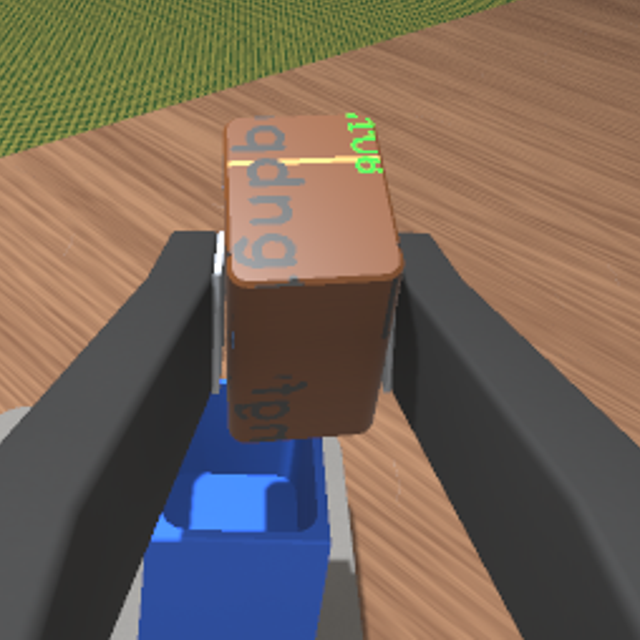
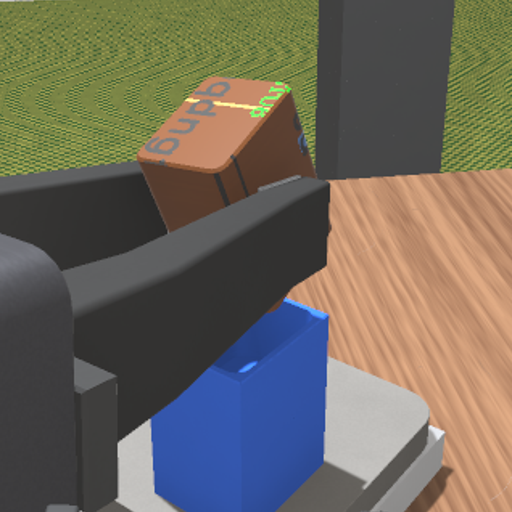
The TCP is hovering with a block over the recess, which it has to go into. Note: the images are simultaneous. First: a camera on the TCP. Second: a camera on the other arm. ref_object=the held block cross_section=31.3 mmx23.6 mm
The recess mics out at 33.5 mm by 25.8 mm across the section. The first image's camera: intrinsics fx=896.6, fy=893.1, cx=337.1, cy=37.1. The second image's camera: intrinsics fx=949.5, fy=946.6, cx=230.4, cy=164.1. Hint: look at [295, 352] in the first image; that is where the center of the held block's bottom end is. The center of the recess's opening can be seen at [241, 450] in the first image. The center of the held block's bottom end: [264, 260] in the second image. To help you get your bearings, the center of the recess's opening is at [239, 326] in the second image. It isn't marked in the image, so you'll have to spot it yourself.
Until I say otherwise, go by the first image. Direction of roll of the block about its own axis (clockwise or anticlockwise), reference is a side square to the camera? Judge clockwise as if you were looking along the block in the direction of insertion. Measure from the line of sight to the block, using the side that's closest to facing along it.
Anticlockwise
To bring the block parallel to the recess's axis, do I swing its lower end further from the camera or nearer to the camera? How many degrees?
Nearer, 20.0°
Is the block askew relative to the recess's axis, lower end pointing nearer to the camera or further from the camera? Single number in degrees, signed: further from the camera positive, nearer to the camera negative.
20.0
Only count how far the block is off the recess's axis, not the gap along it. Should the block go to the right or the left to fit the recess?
It should go to the left.
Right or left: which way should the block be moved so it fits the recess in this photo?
left
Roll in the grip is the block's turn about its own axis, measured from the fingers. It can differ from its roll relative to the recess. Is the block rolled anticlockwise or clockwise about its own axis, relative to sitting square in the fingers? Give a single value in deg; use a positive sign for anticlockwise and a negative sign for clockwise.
4.0
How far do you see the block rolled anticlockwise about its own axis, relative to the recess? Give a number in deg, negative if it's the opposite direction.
4.0
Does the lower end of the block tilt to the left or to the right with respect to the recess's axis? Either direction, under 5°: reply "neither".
neither
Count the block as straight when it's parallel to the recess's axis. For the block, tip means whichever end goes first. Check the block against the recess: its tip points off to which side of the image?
Right
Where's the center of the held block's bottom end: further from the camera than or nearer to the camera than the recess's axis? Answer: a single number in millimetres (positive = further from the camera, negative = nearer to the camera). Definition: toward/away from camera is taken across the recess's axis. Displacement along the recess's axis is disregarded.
1.5
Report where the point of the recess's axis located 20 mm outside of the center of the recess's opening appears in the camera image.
[252, 359]
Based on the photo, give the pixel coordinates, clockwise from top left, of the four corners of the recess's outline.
[176, 381], [308, 388], [319, 532], [158, 528]
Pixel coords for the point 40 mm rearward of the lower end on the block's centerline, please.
[307, 200]
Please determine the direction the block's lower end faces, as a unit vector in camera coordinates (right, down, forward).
[-0.07, 0.77, 0.63]
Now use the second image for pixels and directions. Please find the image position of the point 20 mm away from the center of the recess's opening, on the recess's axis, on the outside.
[238, 257]
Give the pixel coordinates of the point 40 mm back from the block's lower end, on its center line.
[216, 128]
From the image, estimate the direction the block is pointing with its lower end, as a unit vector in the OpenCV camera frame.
[0.28, 0.77, 0.57]
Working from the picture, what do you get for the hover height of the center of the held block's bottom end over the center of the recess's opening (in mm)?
21.3 mm
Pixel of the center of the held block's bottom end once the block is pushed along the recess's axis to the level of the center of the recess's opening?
[264, 334]
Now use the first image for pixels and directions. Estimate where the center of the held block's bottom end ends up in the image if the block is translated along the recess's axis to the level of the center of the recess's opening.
[281, 448]
